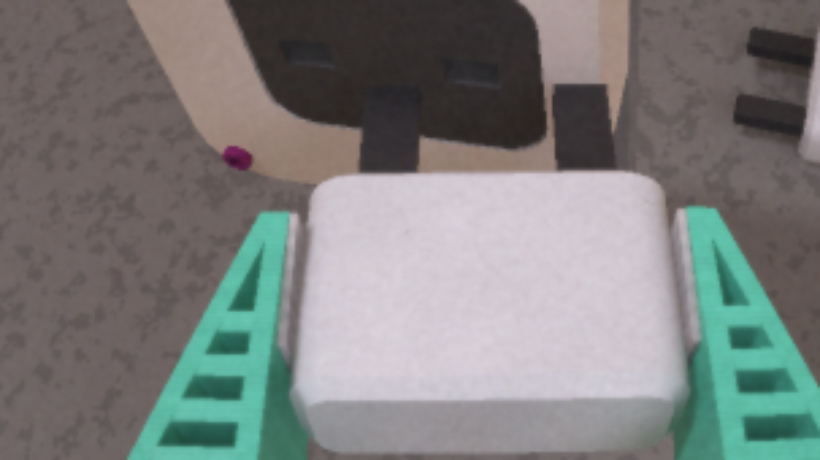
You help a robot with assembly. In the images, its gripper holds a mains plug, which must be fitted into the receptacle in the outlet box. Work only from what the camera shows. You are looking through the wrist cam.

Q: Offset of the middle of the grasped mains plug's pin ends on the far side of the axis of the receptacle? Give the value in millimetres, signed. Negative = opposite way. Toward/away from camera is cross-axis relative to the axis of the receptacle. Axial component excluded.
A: -6.1

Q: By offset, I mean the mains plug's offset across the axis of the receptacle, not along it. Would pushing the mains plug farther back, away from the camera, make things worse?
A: No

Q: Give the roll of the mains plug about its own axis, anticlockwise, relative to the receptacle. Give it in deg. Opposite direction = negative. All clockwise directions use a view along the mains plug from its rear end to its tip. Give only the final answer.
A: -5.0

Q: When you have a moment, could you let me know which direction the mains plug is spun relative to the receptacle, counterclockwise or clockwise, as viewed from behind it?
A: Clockwise

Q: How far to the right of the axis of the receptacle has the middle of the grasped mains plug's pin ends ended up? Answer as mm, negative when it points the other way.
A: 12.7

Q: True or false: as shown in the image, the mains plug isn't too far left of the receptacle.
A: True

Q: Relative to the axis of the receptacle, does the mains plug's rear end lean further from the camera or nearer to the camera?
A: Nearer

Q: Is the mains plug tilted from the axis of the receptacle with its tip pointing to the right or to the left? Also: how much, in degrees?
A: Left, 12.3 degrees

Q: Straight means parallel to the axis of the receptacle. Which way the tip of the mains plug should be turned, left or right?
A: It should be turned to the right.
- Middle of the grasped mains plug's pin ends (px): (486, 93)
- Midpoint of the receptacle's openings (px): (386, 62)
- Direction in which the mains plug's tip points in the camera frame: [-0.02, -0.82, 0.57]
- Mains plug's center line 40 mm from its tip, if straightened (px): (390, 404)
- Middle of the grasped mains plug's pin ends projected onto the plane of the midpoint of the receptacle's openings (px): (494, 69)
